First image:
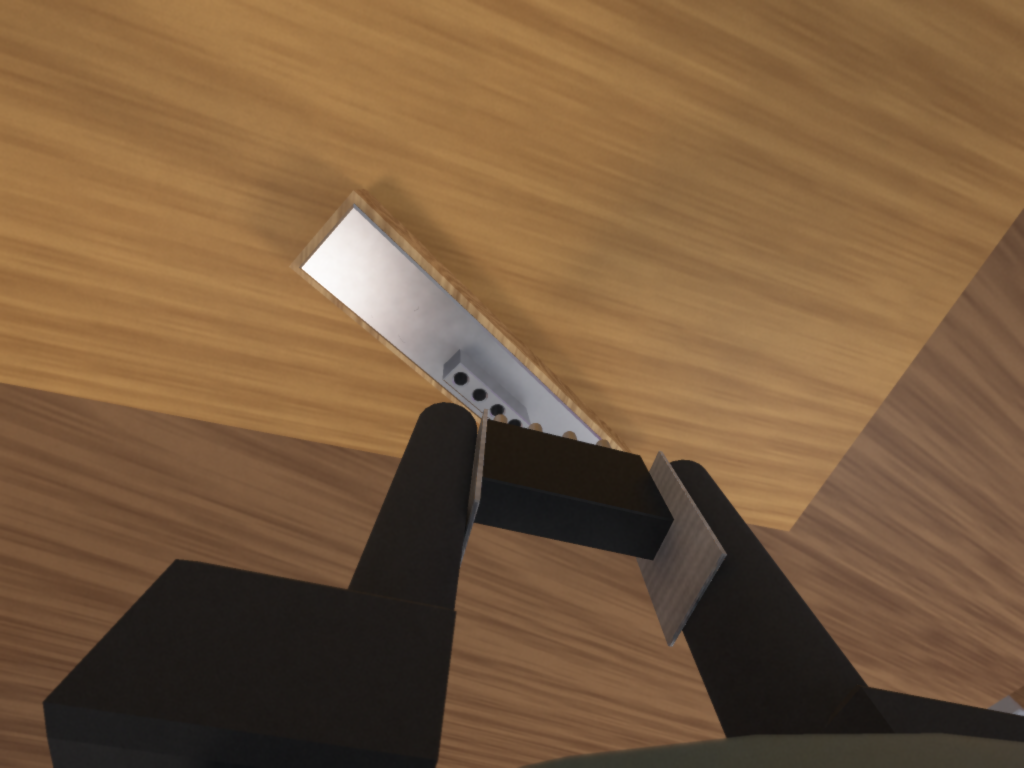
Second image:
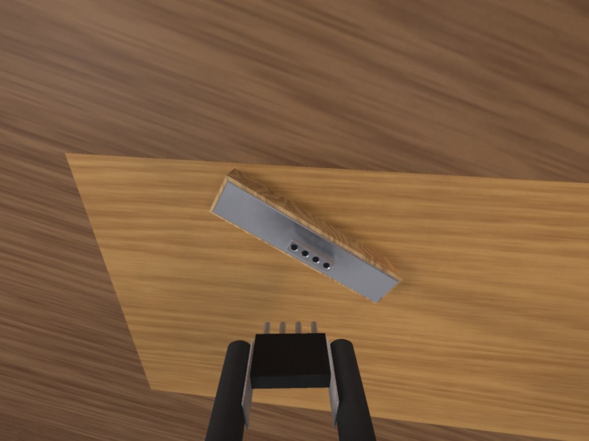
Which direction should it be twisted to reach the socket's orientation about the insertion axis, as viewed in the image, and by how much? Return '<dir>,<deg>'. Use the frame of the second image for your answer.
clockwise,31
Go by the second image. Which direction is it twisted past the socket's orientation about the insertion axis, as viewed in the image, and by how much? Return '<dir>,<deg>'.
counterclockwise,31
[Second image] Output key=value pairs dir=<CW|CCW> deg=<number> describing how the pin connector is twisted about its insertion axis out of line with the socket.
dir=CCW deg=31
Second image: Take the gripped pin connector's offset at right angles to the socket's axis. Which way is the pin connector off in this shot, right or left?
It's off to the left.
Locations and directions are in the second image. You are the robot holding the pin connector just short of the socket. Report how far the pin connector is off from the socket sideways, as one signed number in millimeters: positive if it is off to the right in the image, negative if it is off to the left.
-7.4 mm
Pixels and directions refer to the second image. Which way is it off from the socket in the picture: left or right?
Left
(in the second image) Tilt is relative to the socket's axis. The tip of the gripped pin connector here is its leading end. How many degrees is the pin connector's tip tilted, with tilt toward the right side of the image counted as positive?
-6°
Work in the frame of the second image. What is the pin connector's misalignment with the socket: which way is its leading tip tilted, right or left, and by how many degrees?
Left, 6 degrees
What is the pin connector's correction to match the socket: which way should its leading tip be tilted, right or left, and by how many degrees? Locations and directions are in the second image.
Right, 6 degrees
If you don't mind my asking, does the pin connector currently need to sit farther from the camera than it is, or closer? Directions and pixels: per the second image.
closer
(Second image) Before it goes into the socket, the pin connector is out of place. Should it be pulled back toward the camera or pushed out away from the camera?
Pulled back
